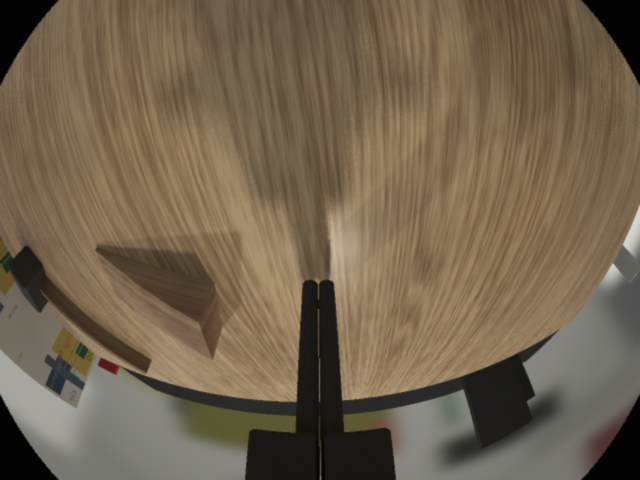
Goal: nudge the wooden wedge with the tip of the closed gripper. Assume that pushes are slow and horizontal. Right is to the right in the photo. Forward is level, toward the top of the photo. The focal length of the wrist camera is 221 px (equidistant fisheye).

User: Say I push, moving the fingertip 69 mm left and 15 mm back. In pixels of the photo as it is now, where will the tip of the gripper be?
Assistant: (197, 307)

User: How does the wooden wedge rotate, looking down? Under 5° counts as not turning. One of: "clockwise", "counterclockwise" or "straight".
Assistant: straight
